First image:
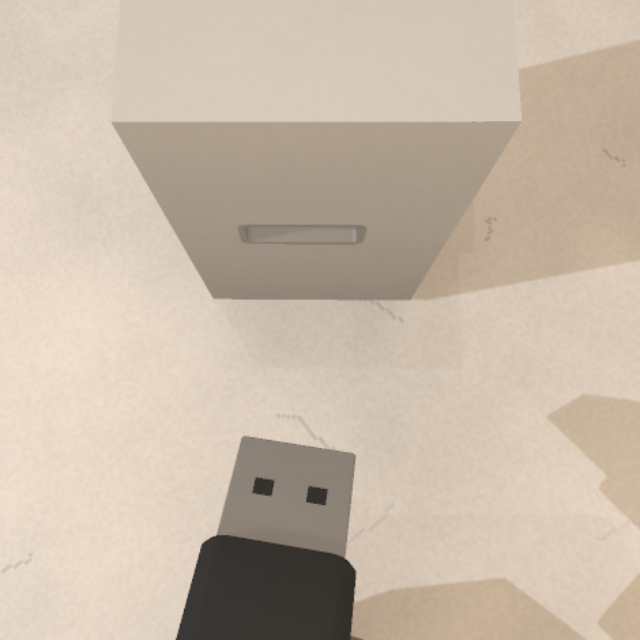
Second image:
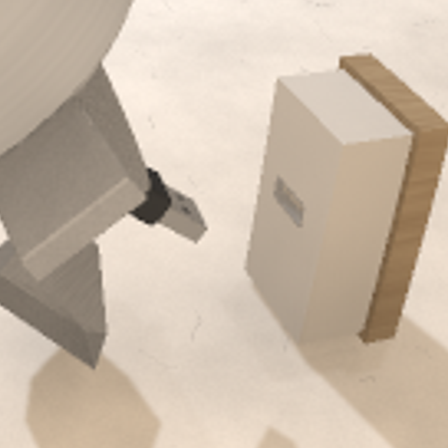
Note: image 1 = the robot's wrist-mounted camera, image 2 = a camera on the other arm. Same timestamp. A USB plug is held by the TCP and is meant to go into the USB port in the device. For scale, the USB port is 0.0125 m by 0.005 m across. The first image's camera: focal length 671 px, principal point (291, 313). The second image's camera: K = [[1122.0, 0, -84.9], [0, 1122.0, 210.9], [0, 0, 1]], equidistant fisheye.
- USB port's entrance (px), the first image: (301, 234)
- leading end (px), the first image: (297, 455)
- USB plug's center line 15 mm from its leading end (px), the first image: (272, 594)
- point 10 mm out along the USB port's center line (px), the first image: (301, 322)
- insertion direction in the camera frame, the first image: [0.01, -0.98, 0.22]
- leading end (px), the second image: (195, 221)
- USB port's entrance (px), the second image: (288, 201)
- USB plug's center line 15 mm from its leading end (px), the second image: (145, 193)
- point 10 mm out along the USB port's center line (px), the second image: (251, 207)
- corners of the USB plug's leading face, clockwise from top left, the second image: (194, 200), (208, 229), (196, 244), (182, 214)
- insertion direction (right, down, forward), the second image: [0.98, -0.14, 0.16]
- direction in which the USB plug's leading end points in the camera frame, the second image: [0.85, 0.41, 0.34]
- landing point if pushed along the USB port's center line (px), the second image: (287, 206)
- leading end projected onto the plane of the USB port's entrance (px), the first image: (299, 239)

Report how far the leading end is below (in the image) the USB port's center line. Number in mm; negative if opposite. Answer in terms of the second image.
1.2

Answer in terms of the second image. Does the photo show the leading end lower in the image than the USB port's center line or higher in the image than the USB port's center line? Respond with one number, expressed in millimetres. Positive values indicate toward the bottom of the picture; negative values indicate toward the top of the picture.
1.2

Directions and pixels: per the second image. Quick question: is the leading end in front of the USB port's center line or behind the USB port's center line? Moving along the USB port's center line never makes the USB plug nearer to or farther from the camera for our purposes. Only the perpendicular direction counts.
behind

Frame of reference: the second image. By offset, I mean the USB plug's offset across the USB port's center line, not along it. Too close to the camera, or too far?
Too far.

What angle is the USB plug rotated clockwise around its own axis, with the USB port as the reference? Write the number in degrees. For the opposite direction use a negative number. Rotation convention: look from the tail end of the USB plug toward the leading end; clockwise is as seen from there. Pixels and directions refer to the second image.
1

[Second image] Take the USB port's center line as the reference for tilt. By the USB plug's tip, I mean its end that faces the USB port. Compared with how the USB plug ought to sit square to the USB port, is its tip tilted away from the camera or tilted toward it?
Away from the camera

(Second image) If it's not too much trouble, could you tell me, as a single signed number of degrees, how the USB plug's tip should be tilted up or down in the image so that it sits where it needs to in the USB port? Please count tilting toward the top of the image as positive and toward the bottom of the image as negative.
+31°

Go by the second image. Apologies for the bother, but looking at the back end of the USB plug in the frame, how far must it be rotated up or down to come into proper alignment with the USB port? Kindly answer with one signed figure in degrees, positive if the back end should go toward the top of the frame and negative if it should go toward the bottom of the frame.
-31°
